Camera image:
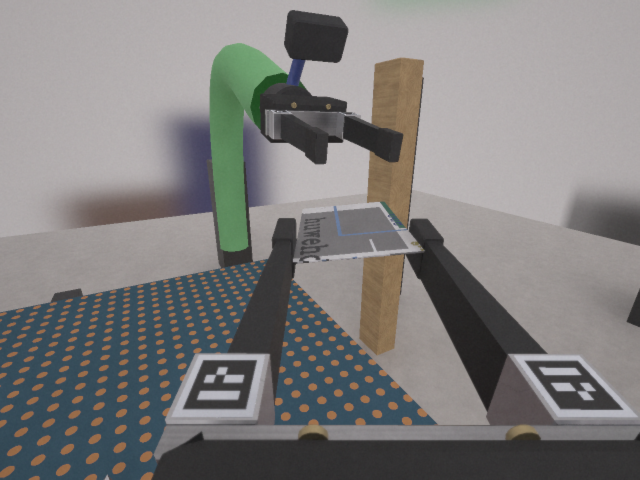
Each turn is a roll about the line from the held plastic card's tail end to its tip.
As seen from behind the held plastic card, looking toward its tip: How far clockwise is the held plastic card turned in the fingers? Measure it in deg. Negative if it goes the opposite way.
-6
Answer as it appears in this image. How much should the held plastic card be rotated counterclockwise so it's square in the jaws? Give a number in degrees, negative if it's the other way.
-6
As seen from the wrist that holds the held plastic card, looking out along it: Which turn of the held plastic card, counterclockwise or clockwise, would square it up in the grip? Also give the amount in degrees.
Clockwise, 6°
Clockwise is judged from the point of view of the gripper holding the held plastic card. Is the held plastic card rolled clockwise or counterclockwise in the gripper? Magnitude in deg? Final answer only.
Counterclockwise, 6°
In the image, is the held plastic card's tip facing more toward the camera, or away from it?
Away
